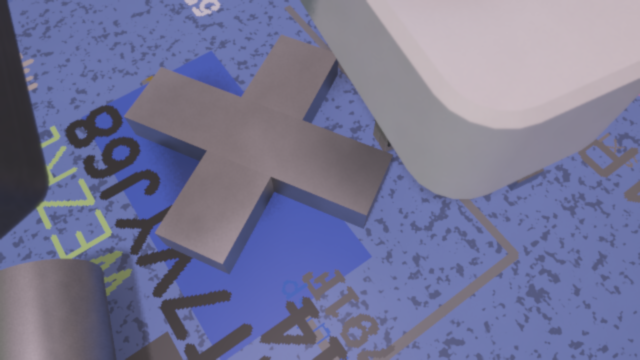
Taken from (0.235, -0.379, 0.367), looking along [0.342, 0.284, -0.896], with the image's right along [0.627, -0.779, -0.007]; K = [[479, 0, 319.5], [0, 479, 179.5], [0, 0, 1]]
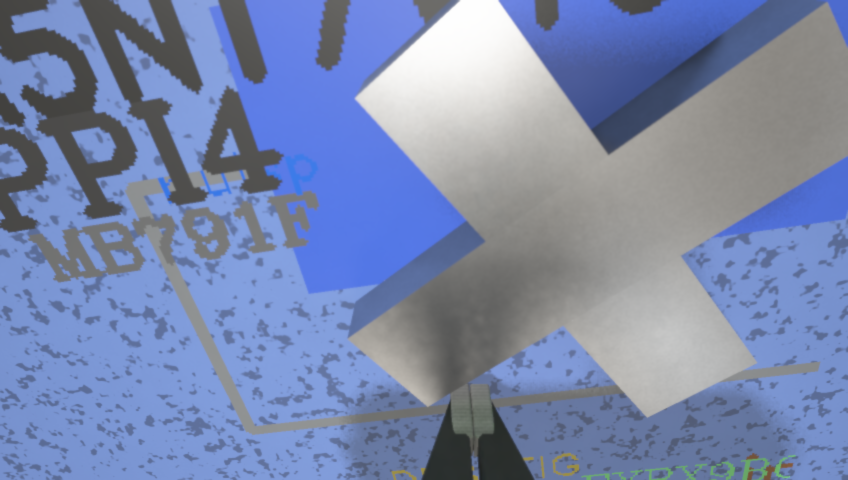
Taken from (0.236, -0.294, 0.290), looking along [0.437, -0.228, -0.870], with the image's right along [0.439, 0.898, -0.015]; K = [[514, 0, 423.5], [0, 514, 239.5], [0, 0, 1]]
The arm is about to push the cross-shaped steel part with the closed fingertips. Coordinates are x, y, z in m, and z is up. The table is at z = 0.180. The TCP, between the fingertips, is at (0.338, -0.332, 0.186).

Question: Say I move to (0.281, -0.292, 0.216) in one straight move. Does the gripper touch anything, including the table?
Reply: Yes.
